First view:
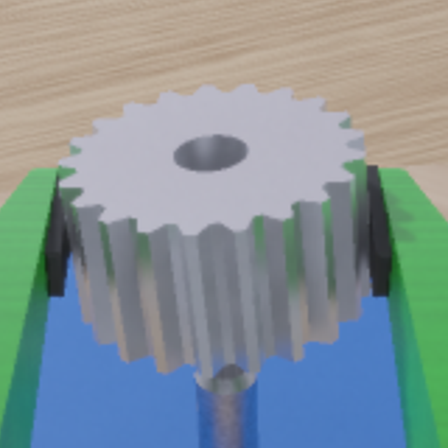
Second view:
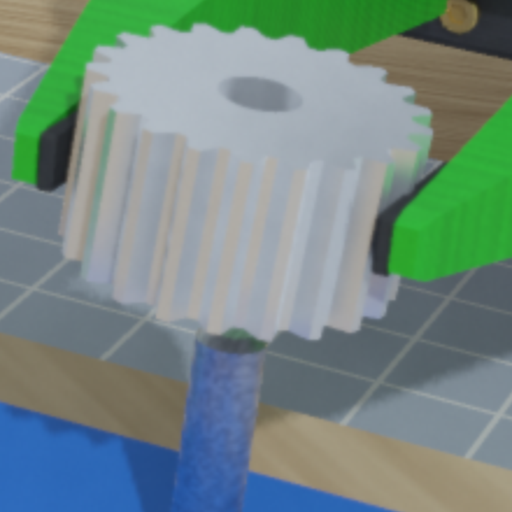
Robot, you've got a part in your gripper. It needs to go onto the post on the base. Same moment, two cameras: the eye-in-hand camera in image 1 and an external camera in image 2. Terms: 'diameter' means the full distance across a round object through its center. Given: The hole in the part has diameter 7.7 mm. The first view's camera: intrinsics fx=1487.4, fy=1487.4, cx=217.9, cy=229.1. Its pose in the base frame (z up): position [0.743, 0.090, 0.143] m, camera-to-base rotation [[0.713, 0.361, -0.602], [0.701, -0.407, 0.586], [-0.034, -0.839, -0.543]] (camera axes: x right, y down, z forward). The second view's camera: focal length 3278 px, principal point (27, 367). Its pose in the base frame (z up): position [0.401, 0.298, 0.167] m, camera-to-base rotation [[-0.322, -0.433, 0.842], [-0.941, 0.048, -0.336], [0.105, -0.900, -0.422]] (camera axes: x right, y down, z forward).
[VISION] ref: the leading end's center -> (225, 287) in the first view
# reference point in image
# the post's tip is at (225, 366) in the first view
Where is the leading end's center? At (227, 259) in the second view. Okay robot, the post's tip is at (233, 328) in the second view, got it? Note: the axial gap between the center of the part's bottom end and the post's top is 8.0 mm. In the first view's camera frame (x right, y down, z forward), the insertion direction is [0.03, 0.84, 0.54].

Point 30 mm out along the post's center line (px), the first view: (215, 121)
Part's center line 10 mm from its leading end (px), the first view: (216, 207)
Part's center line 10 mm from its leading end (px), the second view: (247, 159)
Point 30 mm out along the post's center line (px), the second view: (277, 22)
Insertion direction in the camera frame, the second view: [-0.10, 0.90, 0.42]
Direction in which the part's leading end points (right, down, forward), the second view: [-0.15, 0.87, 0.46]
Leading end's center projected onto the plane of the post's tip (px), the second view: (216, 339)
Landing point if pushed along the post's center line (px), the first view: (227, 347)
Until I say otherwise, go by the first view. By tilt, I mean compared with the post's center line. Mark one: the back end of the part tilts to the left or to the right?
left
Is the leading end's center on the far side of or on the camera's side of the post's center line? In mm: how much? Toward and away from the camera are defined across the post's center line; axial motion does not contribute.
3.3 mm to the far side
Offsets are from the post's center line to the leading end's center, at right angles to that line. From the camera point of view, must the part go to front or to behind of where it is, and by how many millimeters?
To front, 3.3 mm
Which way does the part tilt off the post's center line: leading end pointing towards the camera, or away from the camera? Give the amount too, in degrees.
1.4° towards
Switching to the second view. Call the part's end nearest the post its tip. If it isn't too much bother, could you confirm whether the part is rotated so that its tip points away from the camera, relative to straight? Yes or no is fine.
Yes
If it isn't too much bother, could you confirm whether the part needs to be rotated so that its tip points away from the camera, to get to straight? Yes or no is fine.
No
